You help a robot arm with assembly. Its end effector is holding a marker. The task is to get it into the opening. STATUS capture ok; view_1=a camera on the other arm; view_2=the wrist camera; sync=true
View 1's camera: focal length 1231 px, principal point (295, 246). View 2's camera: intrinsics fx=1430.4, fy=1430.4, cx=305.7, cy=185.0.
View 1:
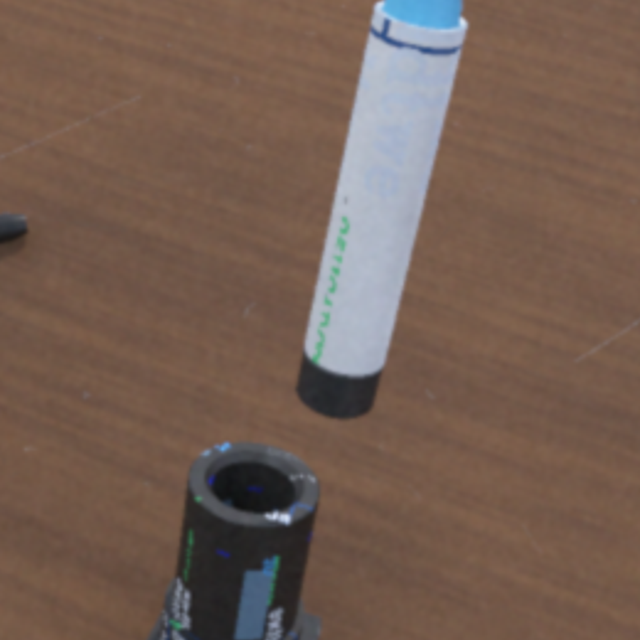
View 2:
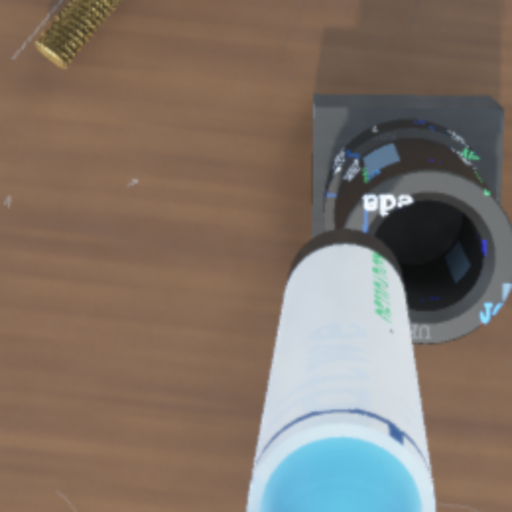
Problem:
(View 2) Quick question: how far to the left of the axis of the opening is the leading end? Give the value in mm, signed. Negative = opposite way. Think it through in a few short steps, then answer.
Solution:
Leading end at (344, 283), opening at (427, 258)
Gap along the axis ≈ 32.8 mm
Pushed straight in, it lands at (340, 240)
Its miss has a component of 87.7 px to the left
Scale that way ≈ 5.32 px/mm
Offset = 87.7 / 5.32 = 16.5 mm
So: 16.5
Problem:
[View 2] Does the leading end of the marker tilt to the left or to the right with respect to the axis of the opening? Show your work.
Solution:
Leading end at (344, 283)
50 mm back along its center line: (343, 376)
If it were straight, that would be at (355, 377)
The difference has a component of 11.7 px to the left
At about 7.64 px/mm, that's 11.7 / 7.64 = 1.5 mm
Its rear end leans asin(1.5 / 50) = 2° that way, so its leading end points to the right
So: Right
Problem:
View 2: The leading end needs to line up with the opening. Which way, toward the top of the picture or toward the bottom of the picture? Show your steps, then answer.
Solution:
Leading end at (344, 283), opening at (427, 258)
Gap along the axis ≈ 32.8 mm
Pushed straight in, it lands at (340, 240)
Its miss has a component of 18.1 px toward the top of the picture
Scale that way ≈ 5.19 px/mm
Offset = 18.1 / 5.19 = 3.5 mm
So: Down
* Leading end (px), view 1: (334, 398)
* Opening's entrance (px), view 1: (254, 481)
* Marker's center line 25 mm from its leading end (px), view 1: (354, 308)
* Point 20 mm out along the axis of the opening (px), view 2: (437, 284)
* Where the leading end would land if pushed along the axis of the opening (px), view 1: (313, 507)
